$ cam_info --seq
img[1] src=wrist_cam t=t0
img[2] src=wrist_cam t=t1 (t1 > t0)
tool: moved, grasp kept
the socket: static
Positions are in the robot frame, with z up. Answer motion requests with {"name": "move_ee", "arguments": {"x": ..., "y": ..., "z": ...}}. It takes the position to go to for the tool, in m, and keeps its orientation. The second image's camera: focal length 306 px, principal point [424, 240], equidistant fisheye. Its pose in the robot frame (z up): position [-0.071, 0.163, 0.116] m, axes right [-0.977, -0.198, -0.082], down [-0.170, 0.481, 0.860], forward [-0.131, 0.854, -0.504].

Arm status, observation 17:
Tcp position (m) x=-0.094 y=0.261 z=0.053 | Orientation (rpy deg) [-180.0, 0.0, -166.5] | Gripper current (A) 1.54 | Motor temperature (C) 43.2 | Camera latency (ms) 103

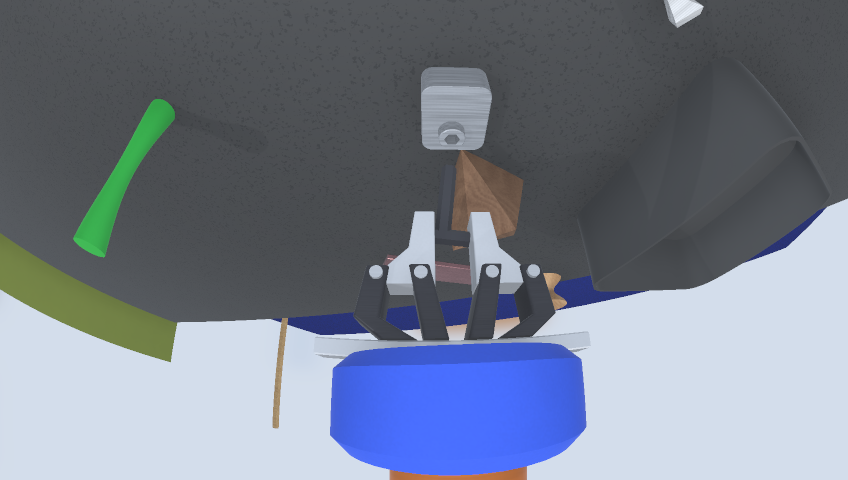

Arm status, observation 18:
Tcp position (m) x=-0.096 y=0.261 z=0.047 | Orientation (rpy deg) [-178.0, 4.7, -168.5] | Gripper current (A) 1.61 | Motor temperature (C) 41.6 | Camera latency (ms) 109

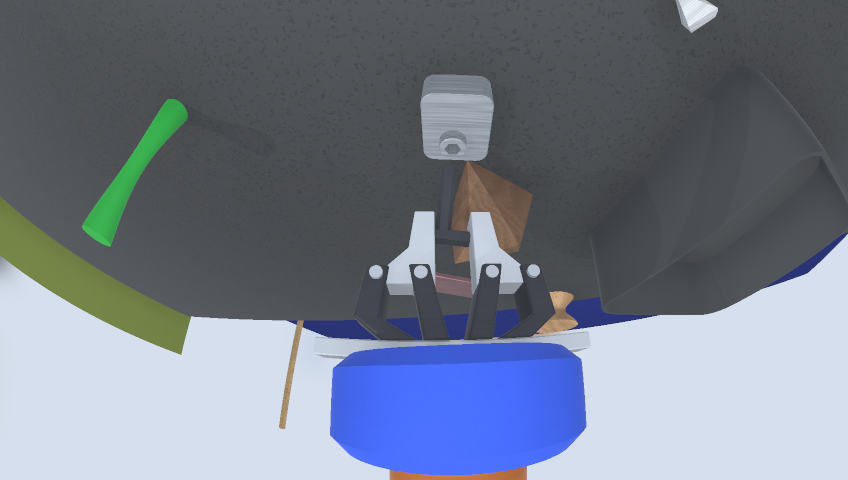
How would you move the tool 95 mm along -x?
{"name": "move_ee", "arguments": {"x": -0.191, "y": 0.261, "z": 0.047}}
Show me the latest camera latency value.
109 ms
